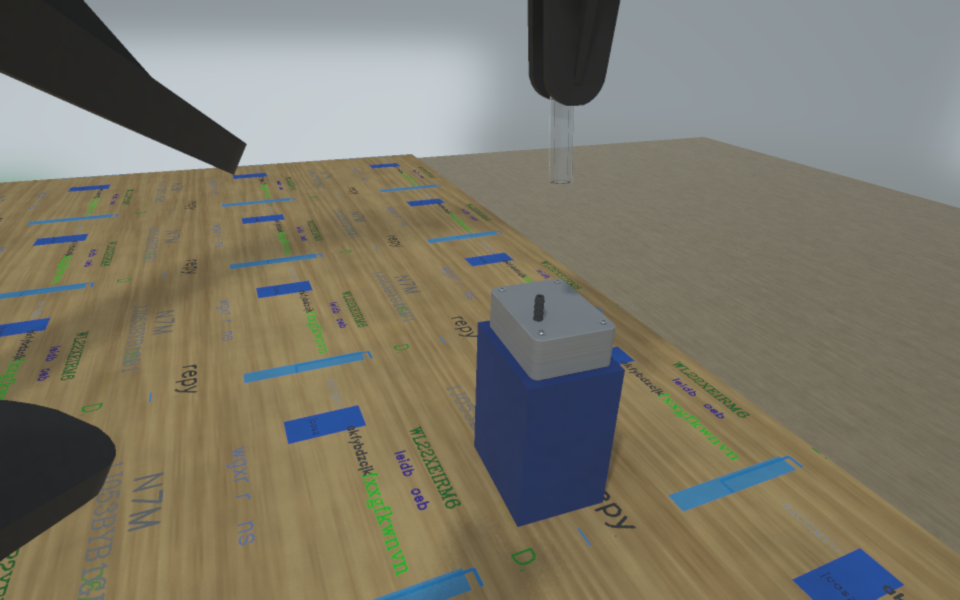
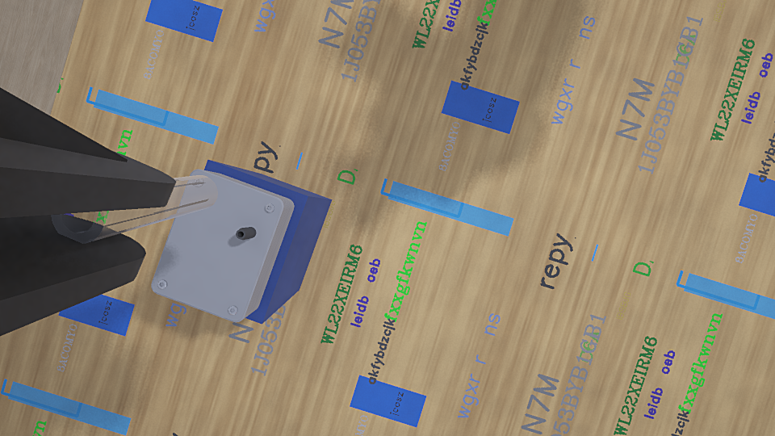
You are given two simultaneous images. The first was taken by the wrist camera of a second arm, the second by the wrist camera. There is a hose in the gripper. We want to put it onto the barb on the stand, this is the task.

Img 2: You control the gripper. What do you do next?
Swing the hose's back end 7° toward the top of the picture and 2° toward the viewer, pivoting on its leading end. Move the hose 14.8 mm toward the bottom of the picture and 11.2 mm away from the viewer. Then guide it straight on.
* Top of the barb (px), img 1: x=540, y=296
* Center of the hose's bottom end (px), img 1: x=560, y=182
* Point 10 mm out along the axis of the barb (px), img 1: x=541, y=277
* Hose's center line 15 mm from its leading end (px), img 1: x=561, y=144
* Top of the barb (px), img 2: x=240, y=234
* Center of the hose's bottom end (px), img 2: x=201, y=192
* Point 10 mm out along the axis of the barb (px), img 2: x=232, y=235
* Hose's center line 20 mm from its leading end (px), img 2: x=161, y=200
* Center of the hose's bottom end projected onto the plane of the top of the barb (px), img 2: x=265, y=197
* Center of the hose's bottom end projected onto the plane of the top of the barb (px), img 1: x=548, y=314
